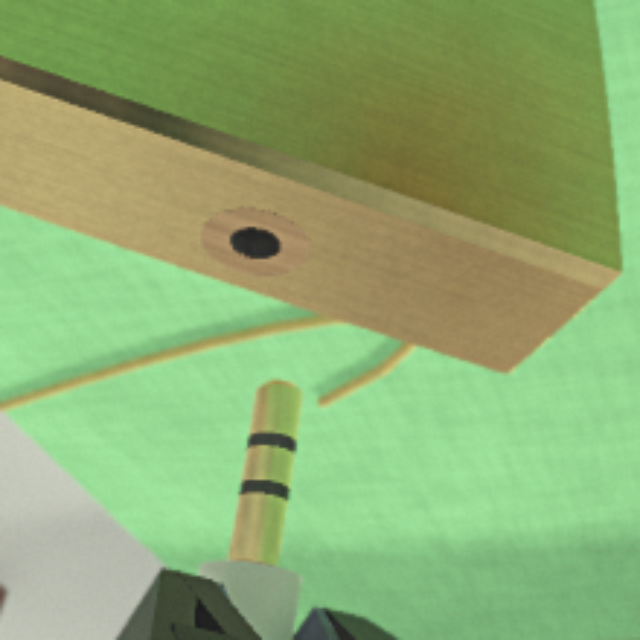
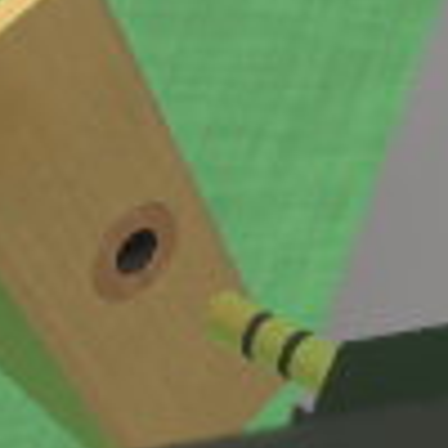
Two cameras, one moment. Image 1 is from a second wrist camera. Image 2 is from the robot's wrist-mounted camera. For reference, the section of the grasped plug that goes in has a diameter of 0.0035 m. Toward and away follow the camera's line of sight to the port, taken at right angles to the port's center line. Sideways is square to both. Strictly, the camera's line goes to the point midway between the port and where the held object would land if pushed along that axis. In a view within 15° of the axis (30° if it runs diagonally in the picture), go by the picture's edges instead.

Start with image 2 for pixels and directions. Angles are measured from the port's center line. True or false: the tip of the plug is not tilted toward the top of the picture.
True

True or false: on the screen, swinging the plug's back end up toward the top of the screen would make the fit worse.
True

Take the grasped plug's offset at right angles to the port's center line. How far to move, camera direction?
3.8 mm away from the camera.

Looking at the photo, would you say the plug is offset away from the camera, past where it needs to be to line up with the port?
No

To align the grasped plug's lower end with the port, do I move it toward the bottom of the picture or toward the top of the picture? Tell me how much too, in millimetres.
down, 0.1 mm
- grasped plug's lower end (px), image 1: (280, 386)
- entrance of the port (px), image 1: (255, 243)
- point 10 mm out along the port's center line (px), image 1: (234, 351)
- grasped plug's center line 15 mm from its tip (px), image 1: (248, 587)
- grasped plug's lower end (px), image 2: (216, 312)
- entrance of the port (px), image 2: (136, 252)
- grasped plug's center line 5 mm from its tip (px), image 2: (266, 338)
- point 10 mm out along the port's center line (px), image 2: (219, 315)
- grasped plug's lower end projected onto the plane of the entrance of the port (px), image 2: (112, 233)
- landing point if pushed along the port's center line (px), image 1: (302, 251)
